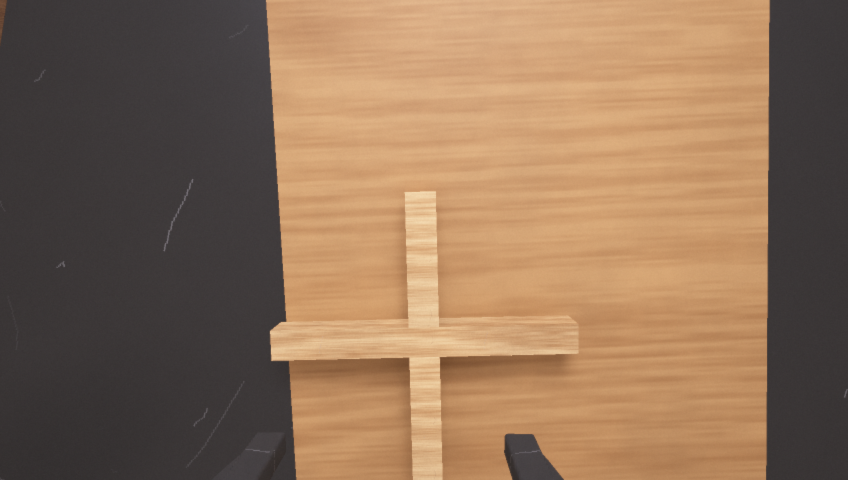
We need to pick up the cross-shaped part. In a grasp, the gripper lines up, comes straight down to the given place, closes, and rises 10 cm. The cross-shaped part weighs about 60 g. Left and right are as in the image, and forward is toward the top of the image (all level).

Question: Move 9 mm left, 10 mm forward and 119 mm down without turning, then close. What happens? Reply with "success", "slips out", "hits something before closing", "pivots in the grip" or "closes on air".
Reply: hits something before closing
